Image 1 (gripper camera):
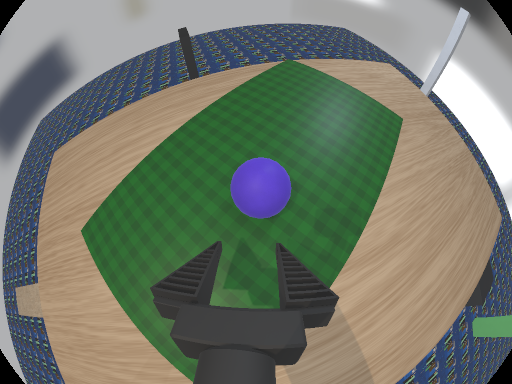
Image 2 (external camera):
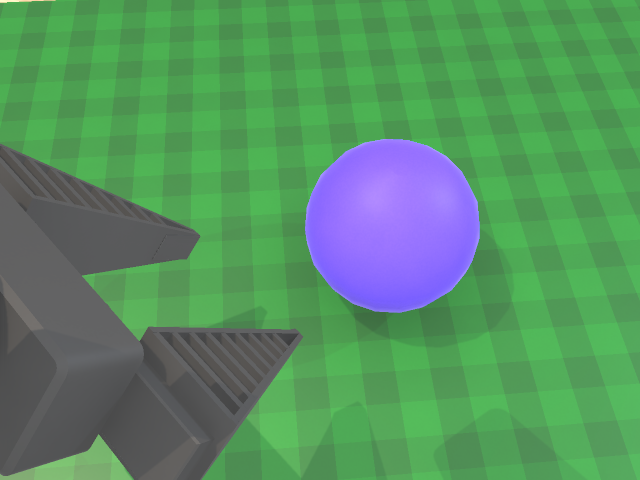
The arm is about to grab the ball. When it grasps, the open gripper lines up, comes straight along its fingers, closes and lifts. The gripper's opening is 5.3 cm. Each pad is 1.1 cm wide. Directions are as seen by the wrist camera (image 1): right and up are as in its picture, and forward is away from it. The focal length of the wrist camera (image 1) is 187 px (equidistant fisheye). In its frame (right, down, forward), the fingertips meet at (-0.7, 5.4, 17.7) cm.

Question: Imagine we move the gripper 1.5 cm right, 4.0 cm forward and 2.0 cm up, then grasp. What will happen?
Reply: A finger catches its edge, and pushes it aside.

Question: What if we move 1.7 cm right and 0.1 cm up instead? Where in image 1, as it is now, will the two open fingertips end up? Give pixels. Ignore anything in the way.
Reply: (238, 244) and (292, 245)

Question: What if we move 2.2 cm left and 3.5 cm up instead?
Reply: (199, 210) and (253, 211)

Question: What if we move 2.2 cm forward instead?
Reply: (225, 240) and (273, 241)

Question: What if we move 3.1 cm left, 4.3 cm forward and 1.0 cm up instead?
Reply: (203, 226) and (245, 228)
